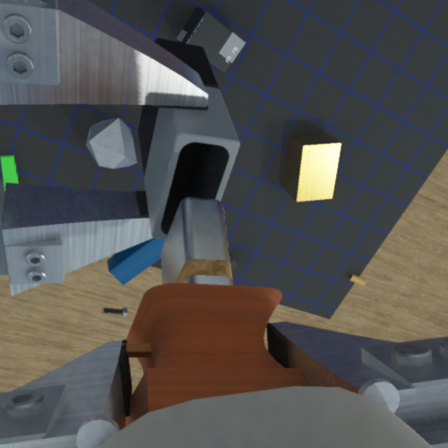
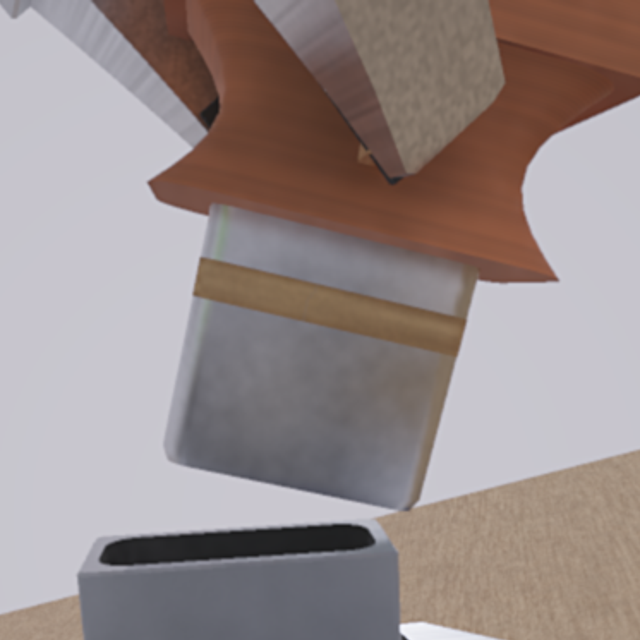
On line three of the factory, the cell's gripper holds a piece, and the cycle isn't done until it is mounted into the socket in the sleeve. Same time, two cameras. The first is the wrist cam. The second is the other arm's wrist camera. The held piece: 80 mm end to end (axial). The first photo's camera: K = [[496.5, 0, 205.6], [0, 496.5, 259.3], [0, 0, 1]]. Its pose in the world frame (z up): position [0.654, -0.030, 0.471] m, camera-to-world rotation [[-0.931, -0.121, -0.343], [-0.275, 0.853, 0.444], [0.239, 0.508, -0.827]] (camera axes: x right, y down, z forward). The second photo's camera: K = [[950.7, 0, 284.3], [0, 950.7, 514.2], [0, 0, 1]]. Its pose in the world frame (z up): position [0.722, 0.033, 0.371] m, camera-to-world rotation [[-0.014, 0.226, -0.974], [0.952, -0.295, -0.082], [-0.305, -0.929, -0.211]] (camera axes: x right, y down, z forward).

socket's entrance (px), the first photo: [193, 193]
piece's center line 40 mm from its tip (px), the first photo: [200, 368]
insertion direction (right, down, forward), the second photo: [0.05, 0.97, 0.22]
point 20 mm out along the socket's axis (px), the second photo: [226, 377]
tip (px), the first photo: [189, 228]
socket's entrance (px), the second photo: [237, 543]

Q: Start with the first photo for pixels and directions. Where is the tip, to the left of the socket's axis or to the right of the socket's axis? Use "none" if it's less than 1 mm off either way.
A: left

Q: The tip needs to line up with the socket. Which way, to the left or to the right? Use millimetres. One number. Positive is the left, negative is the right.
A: -3

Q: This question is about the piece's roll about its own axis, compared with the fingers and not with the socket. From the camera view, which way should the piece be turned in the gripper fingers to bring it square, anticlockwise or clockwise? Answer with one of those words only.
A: anticlockwise

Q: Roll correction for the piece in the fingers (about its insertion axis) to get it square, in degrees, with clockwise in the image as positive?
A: -13°

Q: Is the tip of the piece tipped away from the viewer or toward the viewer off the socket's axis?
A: toward

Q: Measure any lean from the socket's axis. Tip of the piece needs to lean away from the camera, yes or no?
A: Yes

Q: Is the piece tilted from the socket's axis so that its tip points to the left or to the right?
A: right

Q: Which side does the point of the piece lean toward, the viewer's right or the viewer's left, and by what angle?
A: The viewer's right, 6°
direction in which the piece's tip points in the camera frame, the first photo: [-0.08, -0.87, 0.48]
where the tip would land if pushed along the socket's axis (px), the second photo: [291, 540]
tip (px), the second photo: [288, 479]
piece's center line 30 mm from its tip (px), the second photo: [347, 223]
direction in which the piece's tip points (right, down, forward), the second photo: [-0.22, 0.95, 0.21]
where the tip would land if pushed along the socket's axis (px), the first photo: [186, 211]

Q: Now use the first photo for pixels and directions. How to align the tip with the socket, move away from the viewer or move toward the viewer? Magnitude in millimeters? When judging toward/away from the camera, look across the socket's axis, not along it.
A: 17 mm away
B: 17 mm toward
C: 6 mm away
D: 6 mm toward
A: D

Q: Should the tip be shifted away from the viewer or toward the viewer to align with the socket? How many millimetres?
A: toward, 6 mm
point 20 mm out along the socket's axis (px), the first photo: [204, 242]
